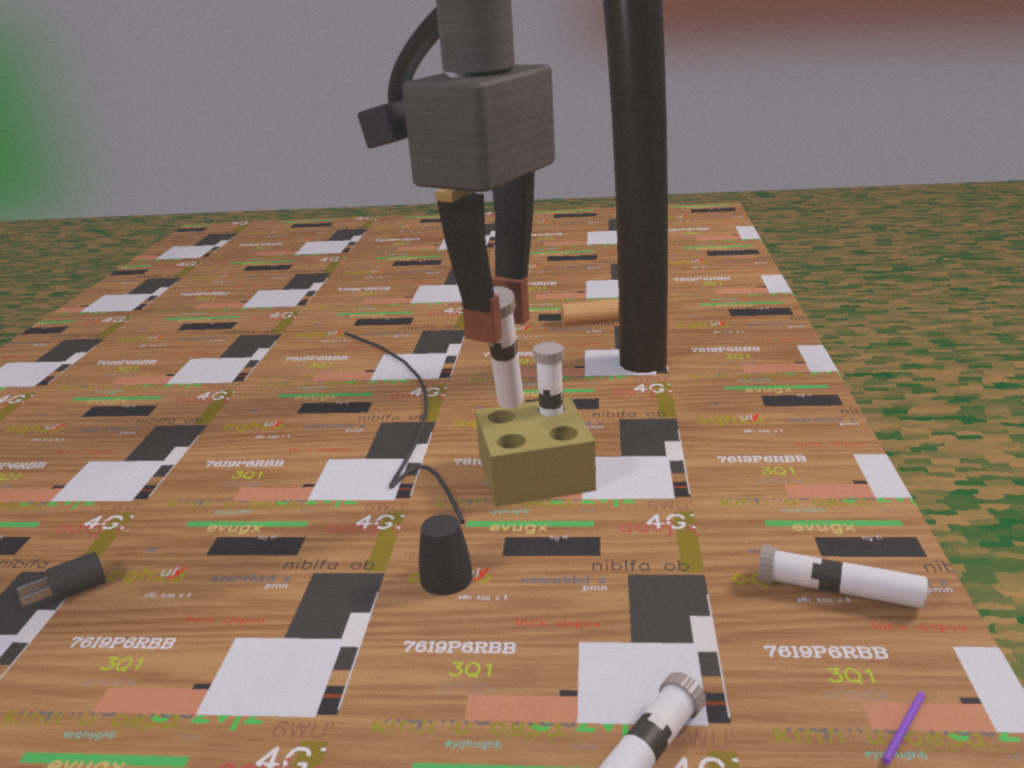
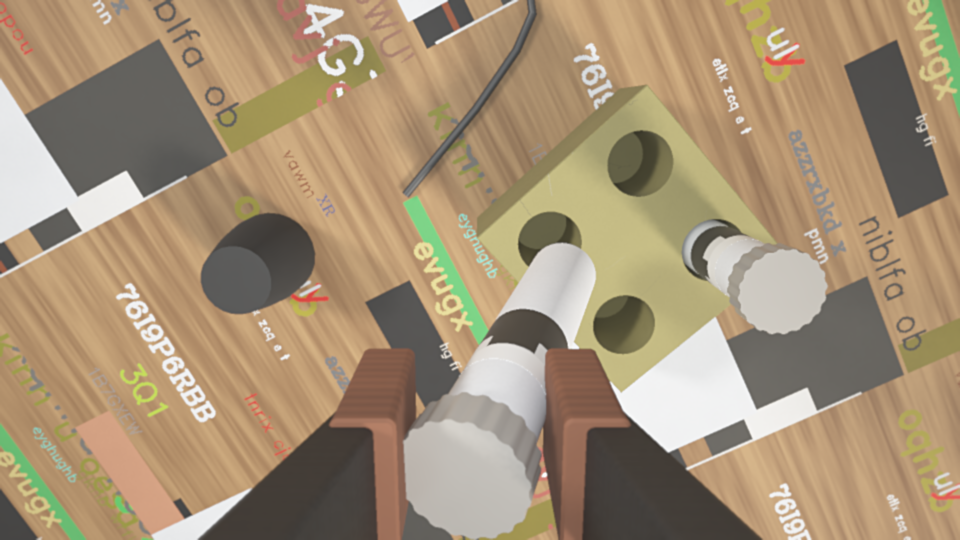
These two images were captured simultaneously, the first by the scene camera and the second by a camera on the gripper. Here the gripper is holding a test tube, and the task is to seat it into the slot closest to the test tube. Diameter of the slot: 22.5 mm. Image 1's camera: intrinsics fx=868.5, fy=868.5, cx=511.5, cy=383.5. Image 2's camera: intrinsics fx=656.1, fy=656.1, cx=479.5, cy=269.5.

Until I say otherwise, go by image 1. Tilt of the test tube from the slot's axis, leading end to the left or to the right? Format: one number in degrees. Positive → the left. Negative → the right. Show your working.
Leading end at (510, 399)
50 mm back along its center line: (503, 350)
If it were straight, that would be at (506, 337)
The difference has a component of 3.6 px to the left
At about 1.42 px/mm, that's 3.6 / 1.42 = 2.5 mm
Its tail end leans asin(2.5 / 50) = 3° that way, so its leading end points to the right
Final answer: -3
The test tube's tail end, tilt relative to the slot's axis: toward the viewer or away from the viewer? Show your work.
If it were straight, the test tube would be seen about 63° from end-on
It's seen about 45° from end-on
Its tail end leans 63 - 45 = 18° toward the viewer, so its leading end points away from the viewer
Final answer: Toward
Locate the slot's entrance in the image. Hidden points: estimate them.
(511, 441)
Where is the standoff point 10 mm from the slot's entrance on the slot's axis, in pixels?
(510, 429)
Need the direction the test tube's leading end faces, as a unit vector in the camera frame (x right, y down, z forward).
[0.10, 0.71, 0.70]
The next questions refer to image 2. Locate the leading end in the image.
(563, 272)
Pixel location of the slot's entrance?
(549, 243)
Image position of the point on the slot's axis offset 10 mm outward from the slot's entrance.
(552, 249)
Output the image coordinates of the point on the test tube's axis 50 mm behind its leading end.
(525, 350)
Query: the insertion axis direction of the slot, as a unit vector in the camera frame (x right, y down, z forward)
[0.00, -0.24, 0.97]
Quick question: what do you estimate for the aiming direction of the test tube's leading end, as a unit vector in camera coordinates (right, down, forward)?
[0.29, -0.35, 0.89]
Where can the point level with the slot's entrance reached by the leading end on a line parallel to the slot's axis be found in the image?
(551, 248)
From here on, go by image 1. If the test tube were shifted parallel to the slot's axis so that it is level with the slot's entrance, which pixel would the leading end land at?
(513, 441)
